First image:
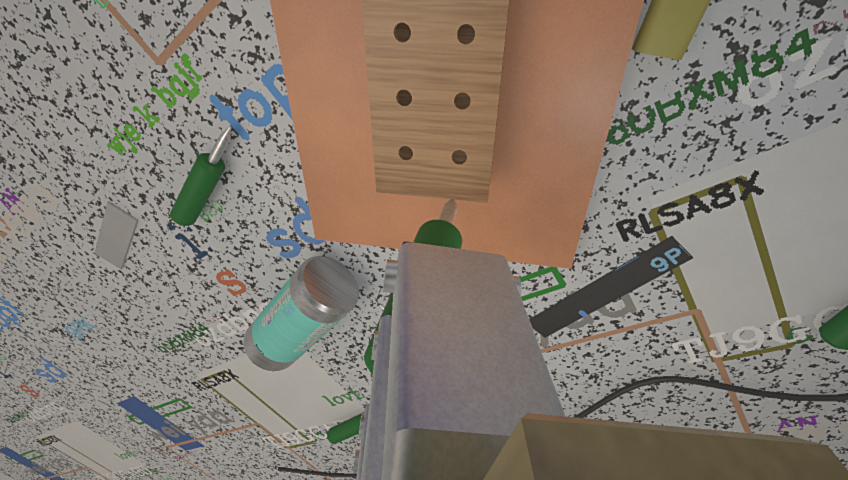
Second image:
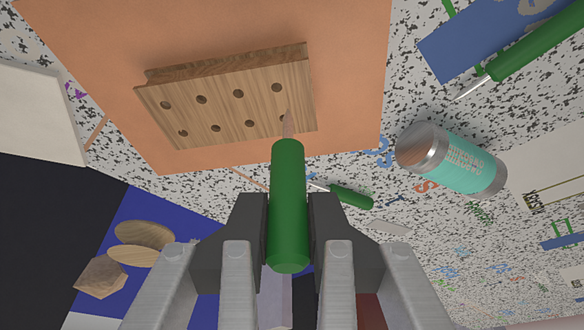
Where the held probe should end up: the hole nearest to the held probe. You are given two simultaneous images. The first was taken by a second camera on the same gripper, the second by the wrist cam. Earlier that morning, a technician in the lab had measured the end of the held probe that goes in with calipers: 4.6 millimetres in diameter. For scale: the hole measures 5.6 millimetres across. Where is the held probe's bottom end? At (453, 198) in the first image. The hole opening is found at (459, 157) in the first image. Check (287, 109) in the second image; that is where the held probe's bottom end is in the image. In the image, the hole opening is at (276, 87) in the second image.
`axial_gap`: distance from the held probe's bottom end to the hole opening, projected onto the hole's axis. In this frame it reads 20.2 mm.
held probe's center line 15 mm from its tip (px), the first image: (445, 221)
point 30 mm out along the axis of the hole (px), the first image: (447, 196)
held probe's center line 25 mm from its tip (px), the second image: (287, 150)
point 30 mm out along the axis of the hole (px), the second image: (275, 126)
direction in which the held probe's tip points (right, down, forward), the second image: [-0.01, -0.77, 0.64]
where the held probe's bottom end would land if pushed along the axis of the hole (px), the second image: (287, 84)
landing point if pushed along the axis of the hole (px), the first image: (460, 172)
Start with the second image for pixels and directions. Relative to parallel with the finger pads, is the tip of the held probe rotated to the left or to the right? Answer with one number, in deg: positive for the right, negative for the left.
0
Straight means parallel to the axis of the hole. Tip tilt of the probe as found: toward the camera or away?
As found, the tip is tilted 2° toward the camera.
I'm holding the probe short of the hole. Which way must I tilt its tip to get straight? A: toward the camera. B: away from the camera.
B
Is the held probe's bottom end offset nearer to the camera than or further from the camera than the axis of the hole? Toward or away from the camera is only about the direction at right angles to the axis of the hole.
nearer
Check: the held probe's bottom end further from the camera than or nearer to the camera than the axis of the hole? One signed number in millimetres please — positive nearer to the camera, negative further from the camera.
+2
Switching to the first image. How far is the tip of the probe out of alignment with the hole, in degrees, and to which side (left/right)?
2 degrees, right
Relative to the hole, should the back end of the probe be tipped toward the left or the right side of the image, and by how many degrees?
Toward the right side, 2 degrees
